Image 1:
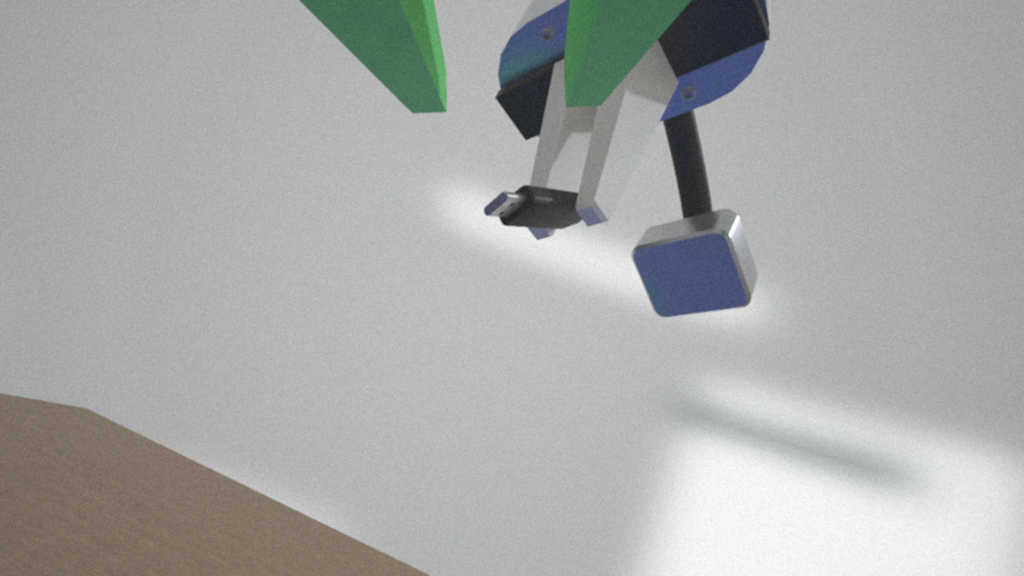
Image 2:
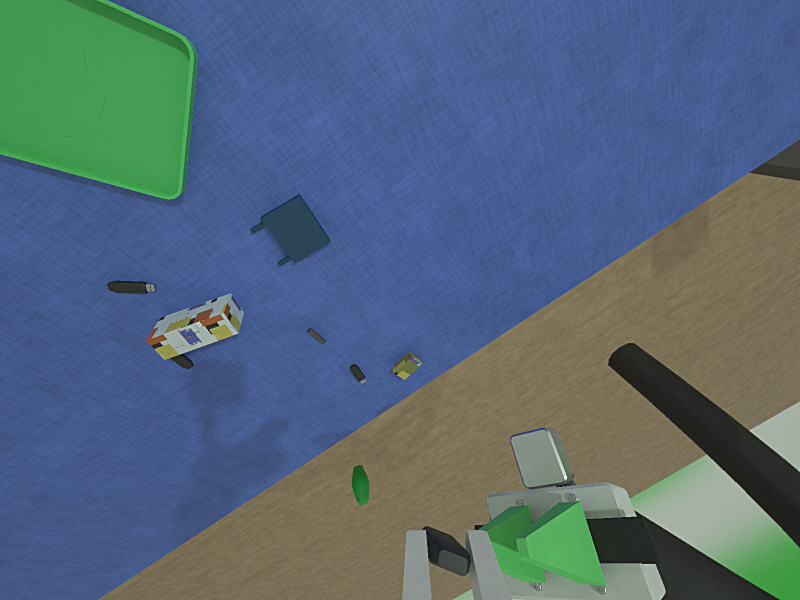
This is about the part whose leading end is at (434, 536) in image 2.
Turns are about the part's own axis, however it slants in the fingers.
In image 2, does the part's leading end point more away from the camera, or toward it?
away

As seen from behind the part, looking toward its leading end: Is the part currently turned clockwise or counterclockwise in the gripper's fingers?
clockwise

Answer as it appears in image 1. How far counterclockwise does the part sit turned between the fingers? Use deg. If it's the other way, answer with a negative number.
18.5

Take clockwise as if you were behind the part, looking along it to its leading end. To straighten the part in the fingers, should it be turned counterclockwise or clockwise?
counterclockwise

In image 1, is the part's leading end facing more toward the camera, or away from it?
toward

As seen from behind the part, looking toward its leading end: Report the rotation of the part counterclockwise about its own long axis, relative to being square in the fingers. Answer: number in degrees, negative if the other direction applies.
-18.5
